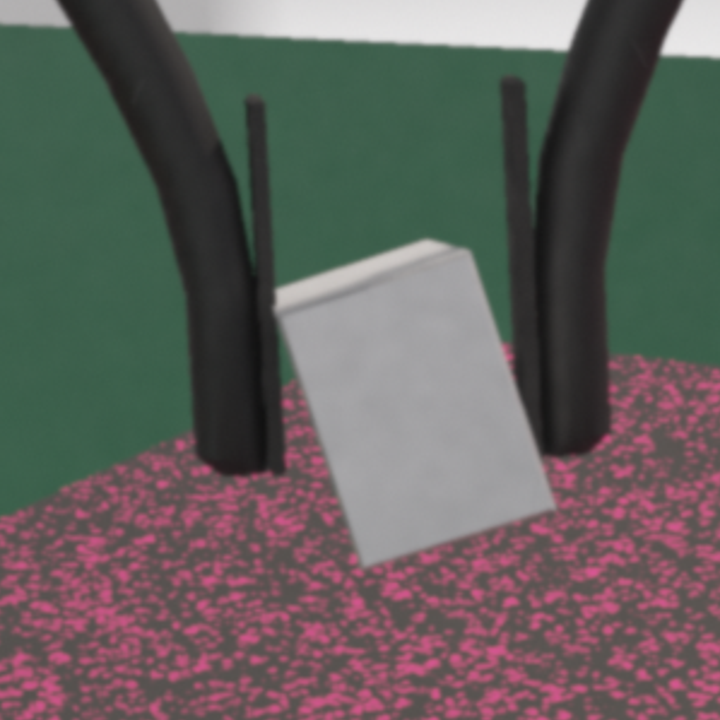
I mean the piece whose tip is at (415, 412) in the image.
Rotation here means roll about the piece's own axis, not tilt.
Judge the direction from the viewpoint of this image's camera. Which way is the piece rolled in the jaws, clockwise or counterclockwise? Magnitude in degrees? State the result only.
counterclockwise, 15°
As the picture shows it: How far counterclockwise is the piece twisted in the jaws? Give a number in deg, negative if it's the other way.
15
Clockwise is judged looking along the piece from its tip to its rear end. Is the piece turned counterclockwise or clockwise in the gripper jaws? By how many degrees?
counterclockwise, 15°
